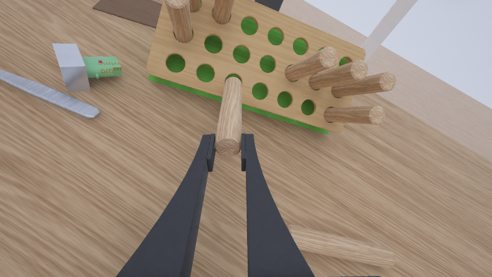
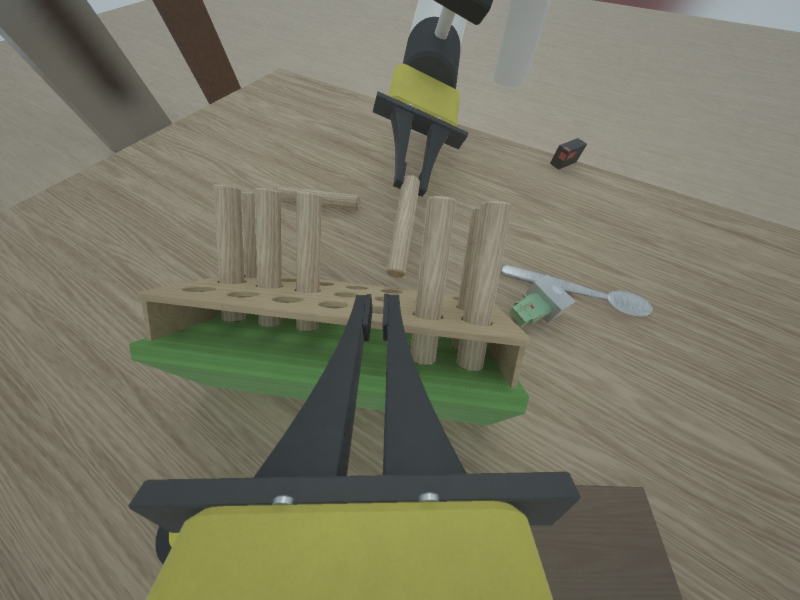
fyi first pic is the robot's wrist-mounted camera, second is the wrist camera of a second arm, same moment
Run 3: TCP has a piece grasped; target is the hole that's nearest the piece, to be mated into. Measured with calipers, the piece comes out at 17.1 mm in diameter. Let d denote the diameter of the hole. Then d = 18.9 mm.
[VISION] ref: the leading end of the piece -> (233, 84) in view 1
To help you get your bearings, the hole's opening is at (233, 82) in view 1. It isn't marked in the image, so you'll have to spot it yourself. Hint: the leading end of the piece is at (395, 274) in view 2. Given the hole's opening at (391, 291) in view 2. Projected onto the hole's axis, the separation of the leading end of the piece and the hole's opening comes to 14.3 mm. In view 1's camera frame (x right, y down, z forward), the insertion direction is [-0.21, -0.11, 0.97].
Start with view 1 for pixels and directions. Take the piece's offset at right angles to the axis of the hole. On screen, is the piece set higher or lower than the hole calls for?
lower
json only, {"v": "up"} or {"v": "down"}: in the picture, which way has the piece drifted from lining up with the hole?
{"v": "down"}
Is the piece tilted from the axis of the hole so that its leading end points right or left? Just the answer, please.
Right
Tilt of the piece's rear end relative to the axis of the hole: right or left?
Left
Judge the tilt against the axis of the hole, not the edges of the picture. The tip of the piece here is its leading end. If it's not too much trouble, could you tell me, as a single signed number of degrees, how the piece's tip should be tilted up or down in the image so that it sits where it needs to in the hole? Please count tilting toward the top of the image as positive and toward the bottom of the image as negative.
-30°
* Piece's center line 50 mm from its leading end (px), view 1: (231, 108)
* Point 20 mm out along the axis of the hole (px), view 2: (393, 268)
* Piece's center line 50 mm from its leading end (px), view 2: (403, 225)
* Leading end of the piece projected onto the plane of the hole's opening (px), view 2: (394, 290)
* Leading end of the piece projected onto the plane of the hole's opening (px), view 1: (231, 86)
